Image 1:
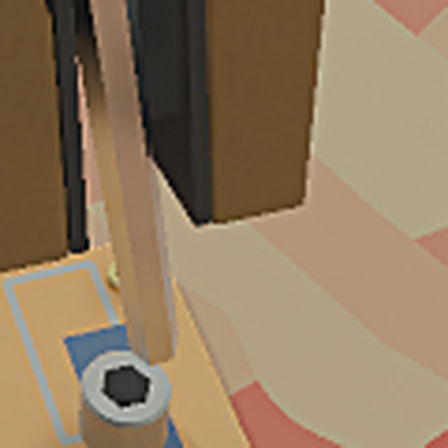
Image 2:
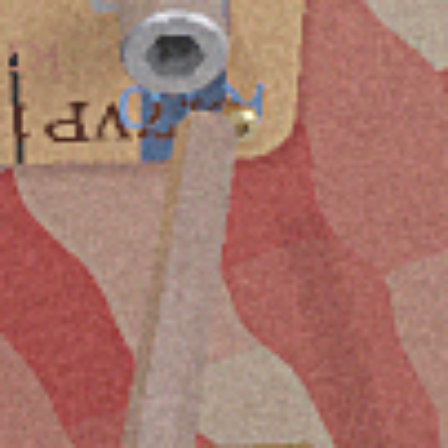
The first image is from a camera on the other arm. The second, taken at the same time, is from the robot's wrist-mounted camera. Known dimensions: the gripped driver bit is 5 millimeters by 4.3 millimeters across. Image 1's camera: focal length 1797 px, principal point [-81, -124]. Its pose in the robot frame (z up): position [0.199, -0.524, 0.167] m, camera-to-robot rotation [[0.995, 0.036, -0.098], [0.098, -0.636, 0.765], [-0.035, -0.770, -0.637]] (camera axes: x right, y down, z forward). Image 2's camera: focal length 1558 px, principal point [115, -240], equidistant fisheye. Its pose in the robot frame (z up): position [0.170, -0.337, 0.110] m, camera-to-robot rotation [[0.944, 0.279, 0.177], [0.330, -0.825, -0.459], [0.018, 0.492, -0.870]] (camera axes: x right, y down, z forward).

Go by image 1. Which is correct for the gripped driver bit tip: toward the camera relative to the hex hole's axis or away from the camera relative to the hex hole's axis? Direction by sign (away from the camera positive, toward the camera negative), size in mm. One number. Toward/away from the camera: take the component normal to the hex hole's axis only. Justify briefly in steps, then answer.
Image 1: tip at [154, 344], hex hole at [125, 386]
Image 2: tip at [207, 126], hex hole at [174, 56]
Let g be the gap along the axis, d the offset away from image 1's camera, and s the offset to the right in image 1
s ≈ 2.5 mm
In image 1 it looks 4.2 mm out along the axis: 0.57 g + 0.82 d - 0.01 s = 4.2
In image 2 it looks 5.8 mm out along the axis: 0.65 g - 0.68 d + 0.35 s = 5.8
Solving: g = 7.5 mm, d = -0.1 mm
=> -0.1
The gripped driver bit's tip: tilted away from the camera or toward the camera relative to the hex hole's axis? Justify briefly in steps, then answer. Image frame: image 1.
If it were straight, the gripped driver bit would be seen about 36° from end-on
It's seen about 25° from end-on
Its tail end leans 36 - 25 = 11° toward the camera, so its tip points away from the camera
=> away
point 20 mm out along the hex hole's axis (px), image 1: [134, 261]
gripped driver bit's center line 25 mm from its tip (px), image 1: [136, 223]
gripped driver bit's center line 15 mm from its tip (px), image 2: [184, 280]
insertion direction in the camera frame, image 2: [-0.02, -0.49, 0.87]
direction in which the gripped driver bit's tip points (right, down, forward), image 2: [0.15, -0.61, 0.77]
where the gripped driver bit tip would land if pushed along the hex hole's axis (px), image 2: [201, 65]
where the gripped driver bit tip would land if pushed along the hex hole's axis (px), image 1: [151, 389]
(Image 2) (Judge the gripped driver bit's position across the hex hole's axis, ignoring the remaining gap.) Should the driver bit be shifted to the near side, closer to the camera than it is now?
Yes
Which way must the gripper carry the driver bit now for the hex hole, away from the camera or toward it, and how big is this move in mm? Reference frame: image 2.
Toward the camera, 1.2 mm.
